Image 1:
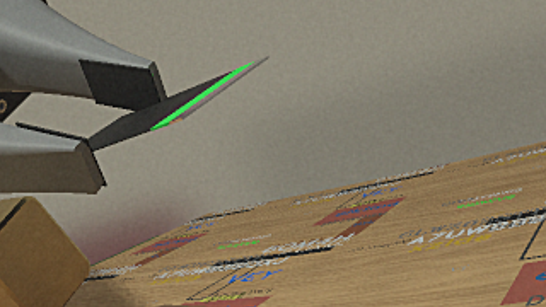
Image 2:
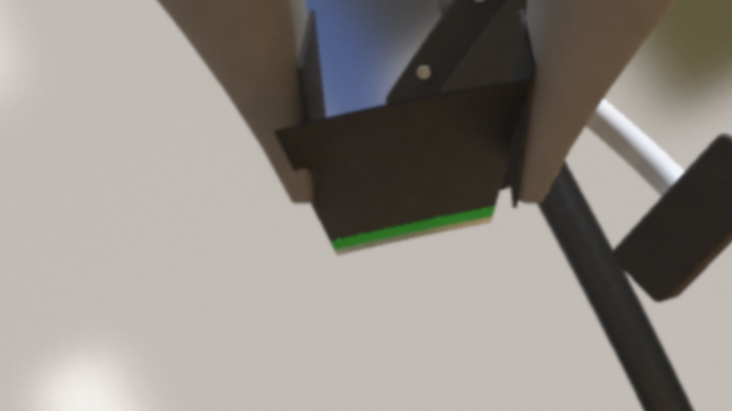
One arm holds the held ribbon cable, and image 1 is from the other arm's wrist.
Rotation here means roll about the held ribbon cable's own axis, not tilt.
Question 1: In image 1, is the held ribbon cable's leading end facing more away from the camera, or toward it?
toward
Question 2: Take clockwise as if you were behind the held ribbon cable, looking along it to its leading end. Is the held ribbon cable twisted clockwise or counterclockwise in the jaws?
counterclockwise
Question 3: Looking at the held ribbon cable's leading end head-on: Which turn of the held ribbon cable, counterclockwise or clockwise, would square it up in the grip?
counterclockwise
